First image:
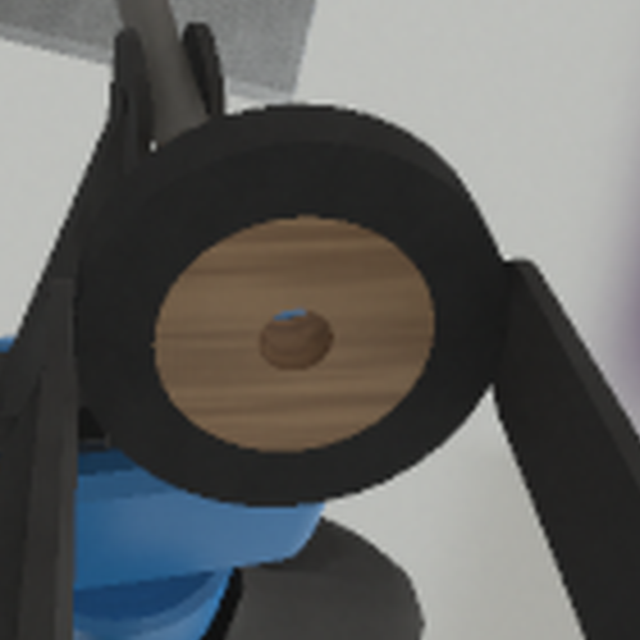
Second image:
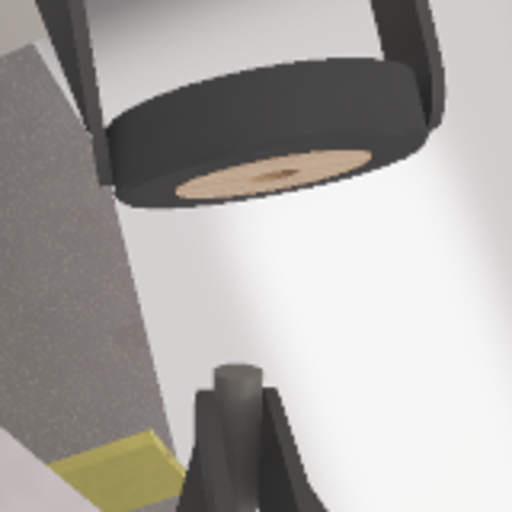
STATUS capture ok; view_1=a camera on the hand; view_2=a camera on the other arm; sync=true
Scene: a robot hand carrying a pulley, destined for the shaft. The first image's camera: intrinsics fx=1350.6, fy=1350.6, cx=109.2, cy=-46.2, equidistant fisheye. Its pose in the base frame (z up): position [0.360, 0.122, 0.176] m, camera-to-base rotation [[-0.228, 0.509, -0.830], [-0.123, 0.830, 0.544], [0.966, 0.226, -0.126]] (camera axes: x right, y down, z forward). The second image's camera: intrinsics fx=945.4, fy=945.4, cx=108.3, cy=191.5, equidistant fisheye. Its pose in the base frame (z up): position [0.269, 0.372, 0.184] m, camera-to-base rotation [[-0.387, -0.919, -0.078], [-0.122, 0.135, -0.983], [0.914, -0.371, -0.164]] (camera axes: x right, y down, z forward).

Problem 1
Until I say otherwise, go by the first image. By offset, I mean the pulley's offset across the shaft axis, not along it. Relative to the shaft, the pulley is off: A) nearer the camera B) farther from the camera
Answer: A
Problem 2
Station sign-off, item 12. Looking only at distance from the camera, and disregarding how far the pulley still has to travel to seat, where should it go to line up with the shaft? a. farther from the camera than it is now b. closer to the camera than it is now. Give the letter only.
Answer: a
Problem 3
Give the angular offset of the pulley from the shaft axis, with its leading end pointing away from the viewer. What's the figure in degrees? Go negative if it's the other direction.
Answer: 19
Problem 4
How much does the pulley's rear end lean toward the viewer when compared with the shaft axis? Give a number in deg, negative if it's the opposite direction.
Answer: 19
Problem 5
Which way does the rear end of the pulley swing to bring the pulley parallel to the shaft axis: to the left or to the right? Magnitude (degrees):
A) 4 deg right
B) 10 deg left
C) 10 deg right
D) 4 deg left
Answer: A
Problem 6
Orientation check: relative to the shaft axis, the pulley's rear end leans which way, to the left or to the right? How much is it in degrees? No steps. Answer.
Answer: Left, 4 deg
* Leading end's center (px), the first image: (284, 290)
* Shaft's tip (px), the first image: (186, 148)
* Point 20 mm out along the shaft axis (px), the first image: (220, 259)
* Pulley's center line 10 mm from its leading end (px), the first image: (295, 339)
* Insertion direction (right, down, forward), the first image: [-0.16, -0.56, 0.82]
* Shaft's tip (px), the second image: (237, 371)
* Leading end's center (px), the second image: (273, 176)
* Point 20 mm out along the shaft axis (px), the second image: (240, 240)
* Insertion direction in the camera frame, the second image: [0.01, 0.99, 0.13]
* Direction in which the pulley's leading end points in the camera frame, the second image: [0.16, 0.97, -0.16]
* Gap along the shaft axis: 29 mm
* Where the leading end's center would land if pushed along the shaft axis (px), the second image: (268, 363)
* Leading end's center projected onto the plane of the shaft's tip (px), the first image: (227, 124)
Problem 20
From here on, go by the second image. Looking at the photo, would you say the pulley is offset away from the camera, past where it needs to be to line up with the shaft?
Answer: Yes
